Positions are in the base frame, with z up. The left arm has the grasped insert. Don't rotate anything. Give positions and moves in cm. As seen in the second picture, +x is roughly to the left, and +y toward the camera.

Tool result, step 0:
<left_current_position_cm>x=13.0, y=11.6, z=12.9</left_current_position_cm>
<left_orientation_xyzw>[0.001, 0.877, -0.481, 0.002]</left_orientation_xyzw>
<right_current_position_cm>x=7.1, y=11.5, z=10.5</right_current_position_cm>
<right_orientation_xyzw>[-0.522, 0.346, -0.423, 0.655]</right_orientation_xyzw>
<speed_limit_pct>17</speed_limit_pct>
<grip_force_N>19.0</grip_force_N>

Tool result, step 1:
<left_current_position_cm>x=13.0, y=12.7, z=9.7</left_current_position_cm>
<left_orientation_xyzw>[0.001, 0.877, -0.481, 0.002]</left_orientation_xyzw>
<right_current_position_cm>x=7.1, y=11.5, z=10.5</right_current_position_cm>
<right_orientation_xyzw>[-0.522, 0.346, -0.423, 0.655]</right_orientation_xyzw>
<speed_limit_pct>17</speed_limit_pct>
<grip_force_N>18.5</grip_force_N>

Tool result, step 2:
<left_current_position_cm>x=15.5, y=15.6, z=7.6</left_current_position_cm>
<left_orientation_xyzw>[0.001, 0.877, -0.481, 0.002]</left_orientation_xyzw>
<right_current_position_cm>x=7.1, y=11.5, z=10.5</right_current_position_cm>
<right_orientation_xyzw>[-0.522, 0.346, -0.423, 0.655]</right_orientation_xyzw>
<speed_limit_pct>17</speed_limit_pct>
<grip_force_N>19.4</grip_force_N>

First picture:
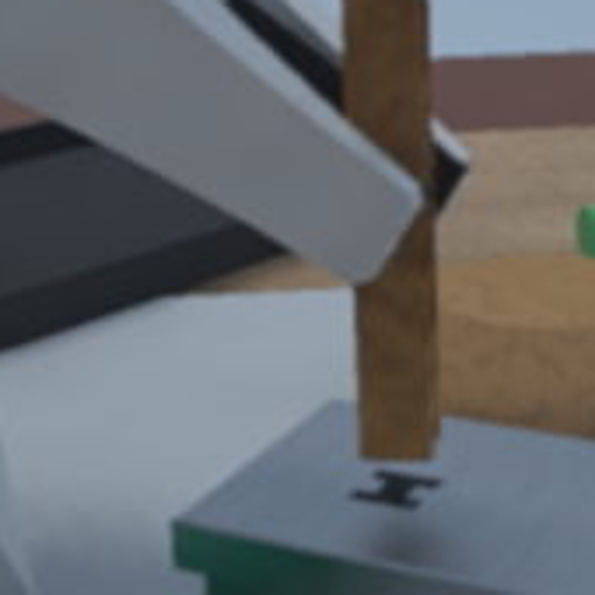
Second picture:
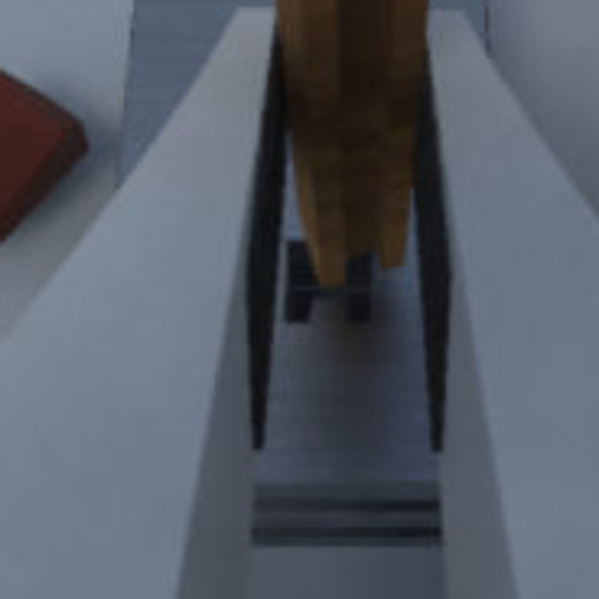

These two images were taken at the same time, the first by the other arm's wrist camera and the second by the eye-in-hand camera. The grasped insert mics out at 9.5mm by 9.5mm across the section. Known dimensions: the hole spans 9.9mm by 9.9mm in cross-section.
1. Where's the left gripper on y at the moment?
15.6
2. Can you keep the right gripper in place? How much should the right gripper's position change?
x=0.0, y=0.0, z=0.0
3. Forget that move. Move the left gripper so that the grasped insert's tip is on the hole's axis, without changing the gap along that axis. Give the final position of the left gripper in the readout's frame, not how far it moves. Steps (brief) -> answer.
Now at x=15.5, y=15.6, z=7.6
Move by x=0.2, y=0.2, z=0.0
x: 15.5 + 0.2 = 15.7
y: 15.6 + 0.2 = 15.8
z: 7.6 + 0.0 = 7.6
Answer: x=15.7, y=15.8, z=7.6
